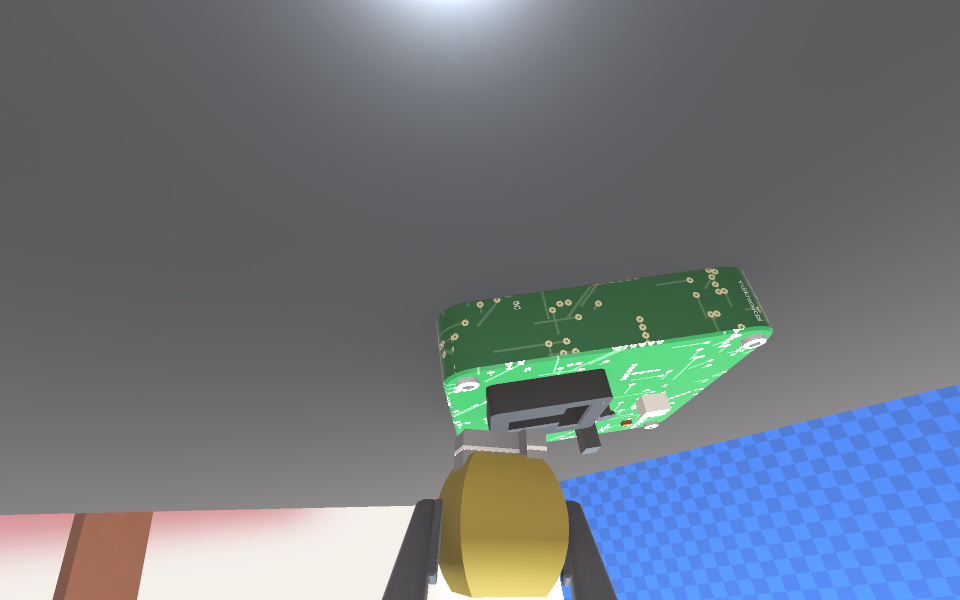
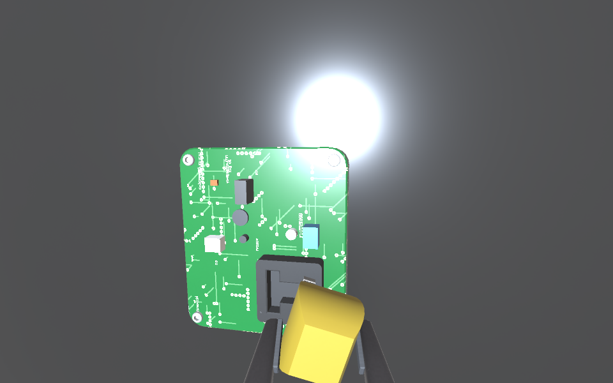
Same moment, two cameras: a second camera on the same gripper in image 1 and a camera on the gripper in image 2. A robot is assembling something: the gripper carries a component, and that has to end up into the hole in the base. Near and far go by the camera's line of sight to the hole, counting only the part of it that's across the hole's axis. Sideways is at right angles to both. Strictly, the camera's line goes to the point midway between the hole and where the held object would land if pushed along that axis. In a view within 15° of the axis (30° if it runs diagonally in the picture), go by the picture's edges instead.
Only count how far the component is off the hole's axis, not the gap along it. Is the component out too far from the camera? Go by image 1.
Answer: No
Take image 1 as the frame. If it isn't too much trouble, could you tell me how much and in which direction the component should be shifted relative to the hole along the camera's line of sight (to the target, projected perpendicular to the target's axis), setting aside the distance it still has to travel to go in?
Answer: 2.9 mm away from the camera
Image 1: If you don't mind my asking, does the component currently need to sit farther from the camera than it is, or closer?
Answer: farther
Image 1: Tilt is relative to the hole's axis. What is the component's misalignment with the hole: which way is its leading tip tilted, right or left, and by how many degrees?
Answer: Right, 9 degrees
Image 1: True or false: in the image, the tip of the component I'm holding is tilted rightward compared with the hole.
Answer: True
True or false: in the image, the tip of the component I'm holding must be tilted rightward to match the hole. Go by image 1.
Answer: False
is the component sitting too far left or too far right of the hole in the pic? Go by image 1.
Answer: too far left
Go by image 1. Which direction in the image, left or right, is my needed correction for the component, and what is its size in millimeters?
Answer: Right, 13.1 mm
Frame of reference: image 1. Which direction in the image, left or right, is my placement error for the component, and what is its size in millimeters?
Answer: Left, 13.1 mm
